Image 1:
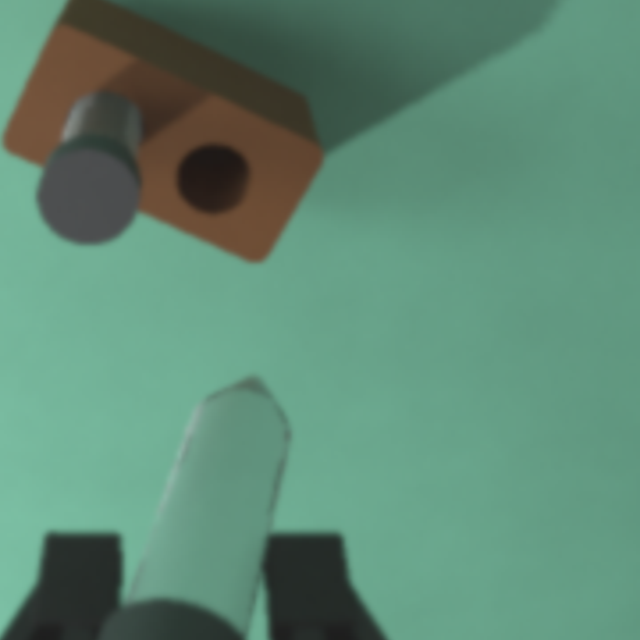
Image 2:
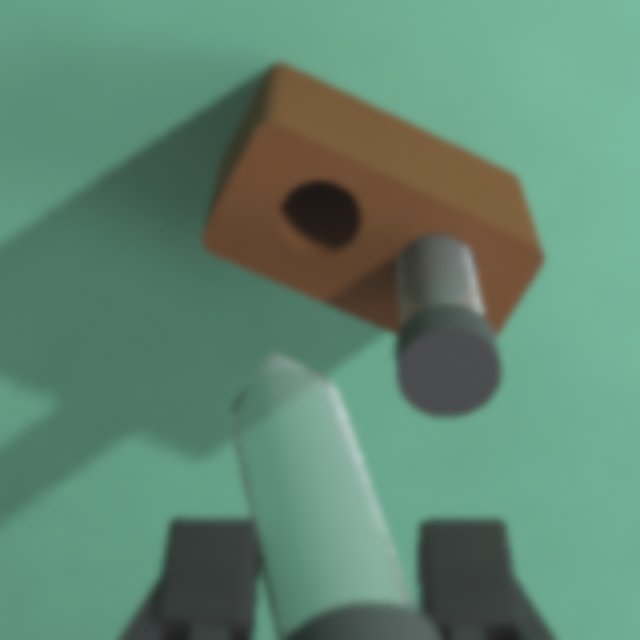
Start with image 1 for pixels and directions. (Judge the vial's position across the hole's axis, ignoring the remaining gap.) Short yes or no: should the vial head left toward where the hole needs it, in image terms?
Yes
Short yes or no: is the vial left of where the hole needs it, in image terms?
No
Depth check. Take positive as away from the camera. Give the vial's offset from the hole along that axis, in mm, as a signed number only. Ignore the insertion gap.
+8.7
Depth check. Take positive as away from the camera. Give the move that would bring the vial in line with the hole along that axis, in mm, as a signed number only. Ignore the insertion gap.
-8.7
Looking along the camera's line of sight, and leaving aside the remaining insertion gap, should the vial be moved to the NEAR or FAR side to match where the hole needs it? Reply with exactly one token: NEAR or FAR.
NEAR
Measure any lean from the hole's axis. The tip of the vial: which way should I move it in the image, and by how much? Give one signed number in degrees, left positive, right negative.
11°
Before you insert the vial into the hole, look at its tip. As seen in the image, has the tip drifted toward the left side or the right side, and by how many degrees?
The right side, 11 degrees
